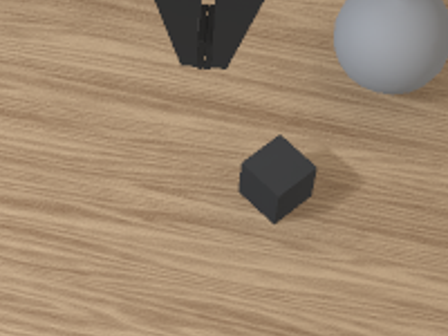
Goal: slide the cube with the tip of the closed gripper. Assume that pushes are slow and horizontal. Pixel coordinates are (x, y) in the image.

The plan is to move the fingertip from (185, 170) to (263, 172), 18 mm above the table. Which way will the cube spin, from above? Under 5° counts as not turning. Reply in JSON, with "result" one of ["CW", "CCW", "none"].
{"result": "none"}
